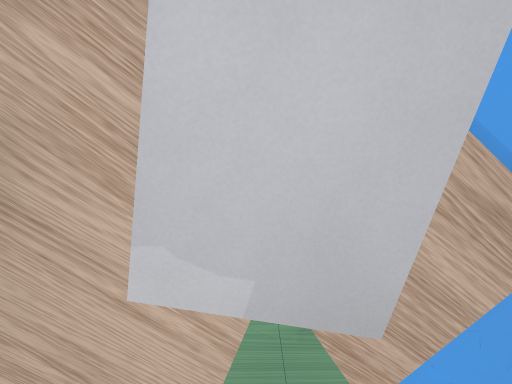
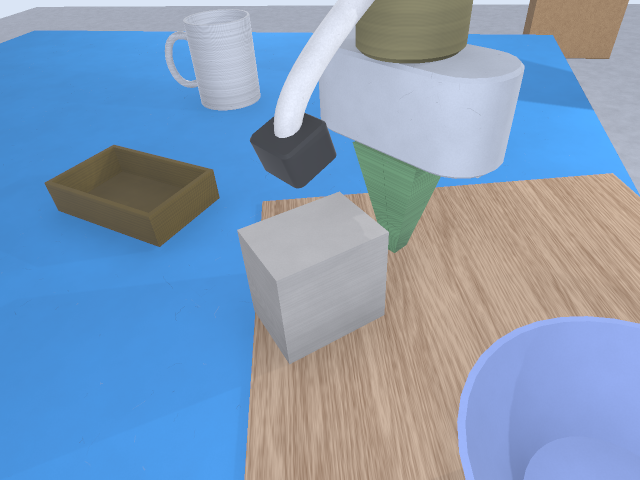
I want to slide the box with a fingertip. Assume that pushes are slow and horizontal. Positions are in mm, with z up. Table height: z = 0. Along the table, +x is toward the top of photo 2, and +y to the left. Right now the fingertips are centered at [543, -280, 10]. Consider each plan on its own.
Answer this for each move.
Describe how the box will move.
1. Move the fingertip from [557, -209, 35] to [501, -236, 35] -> It slides, and turns clockwise by about 35° (seen from above).
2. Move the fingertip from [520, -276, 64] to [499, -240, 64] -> It slides along with almost no turn.
